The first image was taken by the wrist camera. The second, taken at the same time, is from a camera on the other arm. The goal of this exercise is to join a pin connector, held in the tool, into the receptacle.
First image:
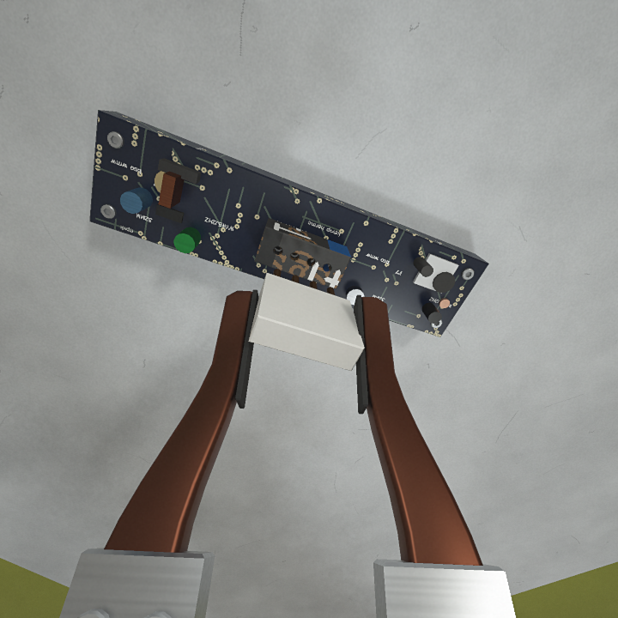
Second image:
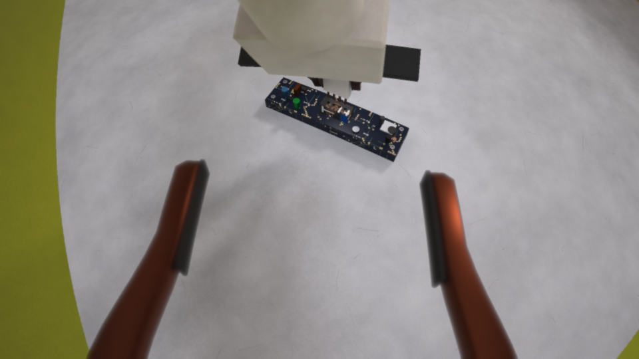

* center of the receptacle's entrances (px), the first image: (302, 259)
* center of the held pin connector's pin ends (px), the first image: (304, 281)
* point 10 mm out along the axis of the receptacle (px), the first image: (303, 272)
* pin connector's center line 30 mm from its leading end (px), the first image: (307, 344)
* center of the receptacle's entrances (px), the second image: (336, 105)
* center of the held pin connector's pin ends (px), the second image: (336, 100)
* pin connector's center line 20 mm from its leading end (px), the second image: (337, 83)
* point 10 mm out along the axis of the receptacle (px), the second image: (336, 97)
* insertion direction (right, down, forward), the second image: [0.02, 0.46, 0.89]
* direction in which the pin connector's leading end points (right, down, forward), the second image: [0.02, 0.45, 0.89]
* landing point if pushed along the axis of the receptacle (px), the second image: (336, 108)
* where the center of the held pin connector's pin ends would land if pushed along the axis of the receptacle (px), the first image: (303, 267)
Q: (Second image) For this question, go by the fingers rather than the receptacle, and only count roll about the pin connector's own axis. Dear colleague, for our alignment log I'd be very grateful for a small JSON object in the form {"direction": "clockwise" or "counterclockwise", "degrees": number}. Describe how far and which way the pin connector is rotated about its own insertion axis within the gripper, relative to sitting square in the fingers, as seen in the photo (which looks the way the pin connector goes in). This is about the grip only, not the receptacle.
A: {"direction": "clockwise", "degrees": 18}
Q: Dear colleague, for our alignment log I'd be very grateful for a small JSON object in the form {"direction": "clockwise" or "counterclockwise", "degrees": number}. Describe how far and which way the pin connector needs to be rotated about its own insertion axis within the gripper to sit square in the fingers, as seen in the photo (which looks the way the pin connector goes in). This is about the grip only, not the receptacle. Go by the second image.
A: {"direction": "counterclockwise", "degrees": 18}
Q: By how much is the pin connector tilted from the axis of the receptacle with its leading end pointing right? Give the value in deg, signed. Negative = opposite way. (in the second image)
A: 0
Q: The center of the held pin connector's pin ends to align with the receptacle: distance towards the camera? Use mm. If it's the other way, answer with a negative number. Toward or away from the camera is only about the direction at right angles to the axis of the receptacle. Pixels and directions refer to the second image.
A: -2.5
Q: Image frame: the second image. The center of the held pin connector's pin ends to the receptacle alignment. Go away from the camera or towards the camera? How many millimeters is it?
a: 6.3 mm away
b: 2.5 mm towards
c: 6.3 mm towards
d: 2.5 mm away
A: d
